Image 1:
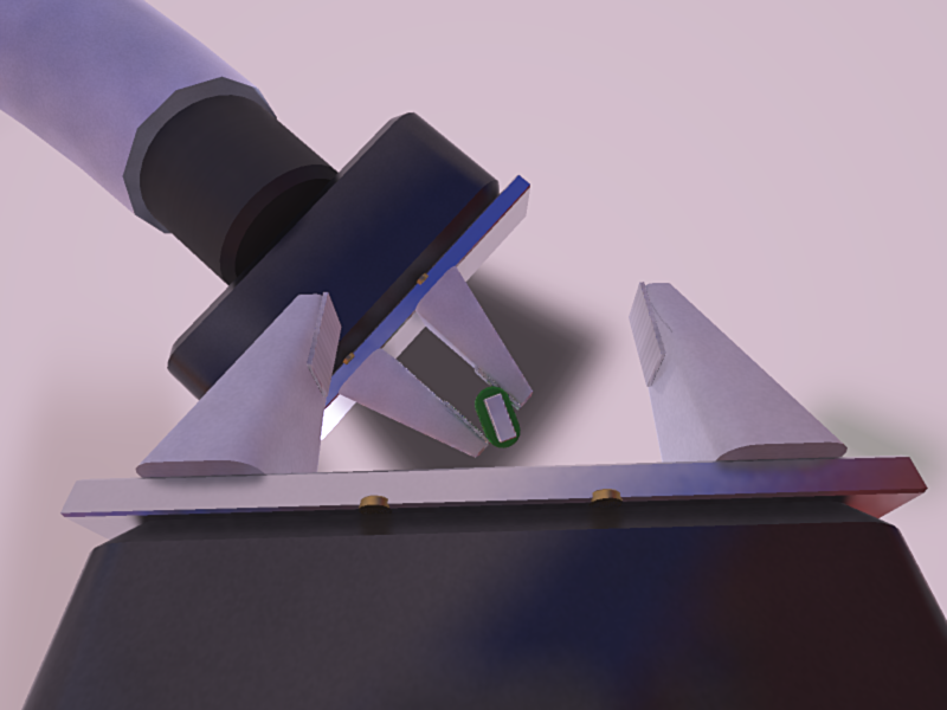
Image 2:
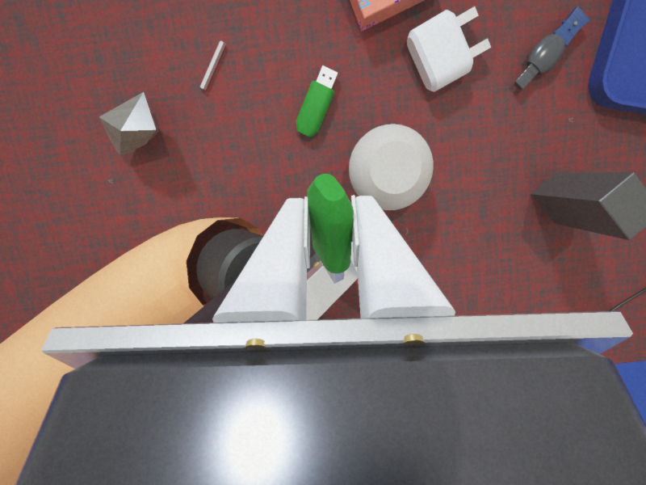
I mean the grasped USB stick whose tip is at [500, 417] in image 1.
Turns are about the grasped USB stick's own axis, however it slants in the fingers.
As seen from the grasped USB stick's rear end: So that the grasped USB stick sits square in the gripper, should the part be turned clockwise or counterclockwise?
Clockwise
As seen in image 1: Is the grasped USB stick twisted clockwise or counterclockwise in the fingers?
Clockwise
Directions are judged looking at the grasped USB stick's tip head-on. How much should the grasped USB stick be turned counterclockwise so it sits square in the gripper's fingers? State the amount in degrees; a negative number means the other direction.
28
